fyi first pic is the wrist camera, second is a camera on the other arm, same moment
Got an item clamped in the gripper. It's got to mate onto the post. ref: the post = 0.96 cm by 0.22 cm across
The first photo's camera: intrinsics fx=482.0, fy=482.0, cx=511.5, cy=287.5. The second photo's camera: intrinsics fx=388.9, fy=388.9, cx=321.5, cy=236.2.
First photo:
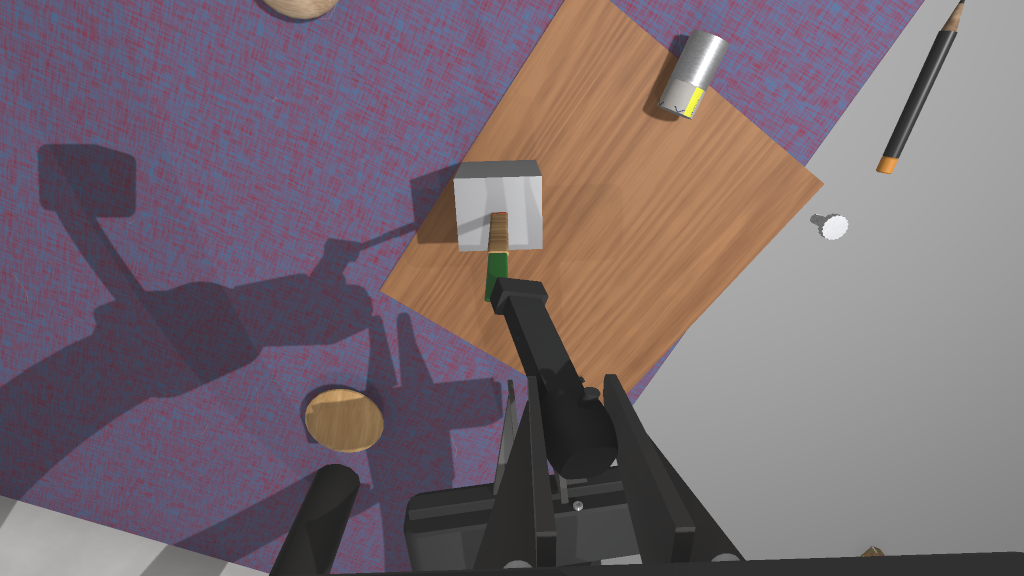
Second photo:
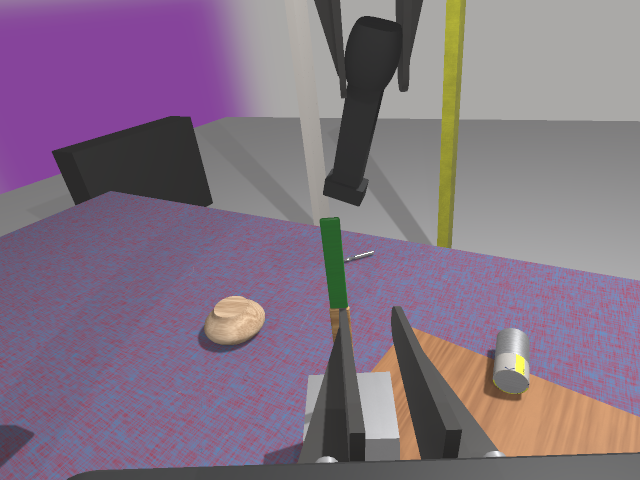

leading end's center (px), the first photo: (515, 290)
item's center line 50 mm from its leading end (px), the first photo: (559, 392)
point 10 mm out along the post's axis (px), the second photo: (327, 198)
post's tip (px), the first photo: (496, 299)
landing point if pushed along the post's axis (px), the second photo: (345, 210)
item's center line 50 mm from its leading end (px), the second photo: (365, 92)
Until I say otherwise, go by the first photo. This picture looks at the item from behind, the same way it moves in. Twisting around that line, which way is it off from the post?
Clockwise.
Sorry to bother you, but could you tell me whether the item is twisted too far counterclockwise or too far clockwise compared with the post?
Clockwise
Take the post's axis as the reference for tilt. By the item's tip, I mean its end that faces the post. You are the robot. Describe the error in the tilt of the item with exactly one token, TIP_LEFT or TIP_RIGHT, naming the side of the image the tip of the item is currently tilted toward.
TIP_LEFT
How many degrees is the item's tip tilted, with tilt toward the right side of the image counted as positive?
-14°
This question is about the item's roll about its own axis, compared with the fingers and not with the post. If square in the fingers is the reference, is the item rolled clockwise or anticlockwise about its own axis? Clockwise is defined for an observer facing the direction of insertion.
clockwise
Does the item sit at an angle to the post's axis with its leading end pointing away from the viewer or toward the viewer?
toward
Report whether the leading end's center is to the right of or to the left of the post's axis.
right
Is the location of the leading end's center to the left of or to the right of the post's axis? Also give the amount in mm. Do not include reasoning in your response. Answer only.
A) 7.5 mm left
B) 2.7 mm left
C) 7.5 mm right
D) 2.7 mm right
C
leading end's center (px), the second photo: (344, 194)
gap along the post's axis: 8.1 mm
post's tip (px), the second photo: (329, 218)
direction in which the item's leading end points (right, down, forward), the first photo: [-0.25, -0.61, 0.75]
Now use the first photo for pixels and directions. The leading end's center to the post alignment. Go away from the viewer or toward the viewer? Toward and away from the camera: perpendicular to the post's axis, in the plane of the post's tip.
away
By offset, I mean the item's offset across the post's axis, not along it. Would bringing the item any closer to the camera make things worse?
Yes
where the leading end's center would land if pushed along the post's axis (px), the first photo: (515, 282)
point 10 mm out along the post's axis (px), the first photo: (496, 310)
